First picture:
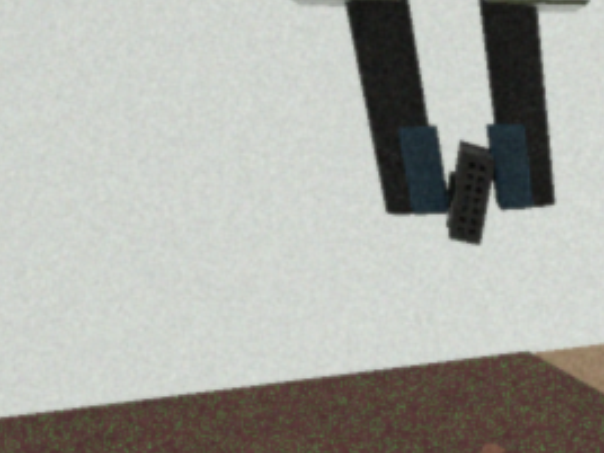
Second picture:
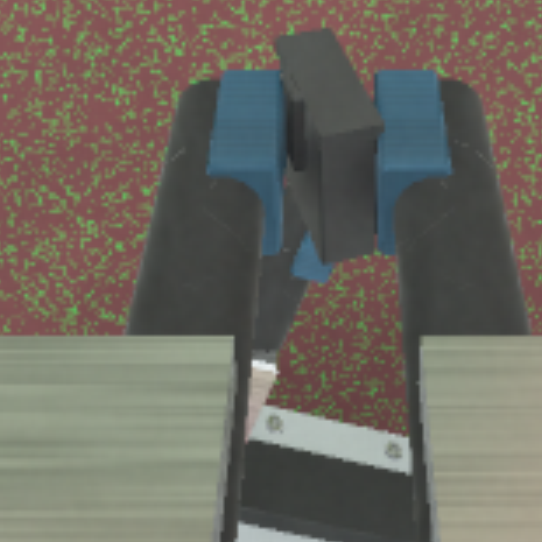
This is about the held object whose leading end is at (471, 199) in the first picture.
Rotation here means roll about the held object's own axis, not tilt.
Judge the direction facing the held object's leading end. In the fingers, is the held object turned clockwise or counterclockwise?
Clockwise
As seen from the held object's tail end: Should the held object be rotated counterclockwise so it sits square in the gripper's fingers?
No
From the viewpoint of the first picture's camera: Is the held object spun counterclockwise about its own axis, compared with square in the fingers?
No
